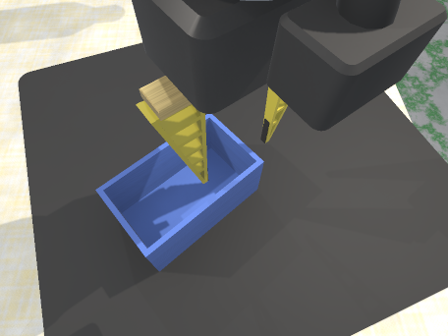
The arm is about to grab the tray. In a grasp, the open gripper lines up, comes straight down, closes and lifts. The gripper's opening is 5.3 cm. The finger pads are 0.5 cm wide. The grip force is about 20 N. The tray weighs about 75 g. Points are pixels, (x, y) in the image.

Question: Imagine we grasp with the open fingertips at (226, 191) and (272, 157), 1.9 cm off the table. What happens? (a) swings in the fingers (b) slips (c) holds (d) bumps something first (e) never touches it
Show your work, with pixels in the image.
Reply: Way in: clear.
The fingers overlap it by 3.1 cm from their tips.
Width at the pads: 0.3 cm
Once gripped, the pads press on it head-on.
Weight: about 75 g
Center of mass: (186, 192), 5.7 cm horizontally from the middle of where it's gripped
The pads can hold that.
Answer: c
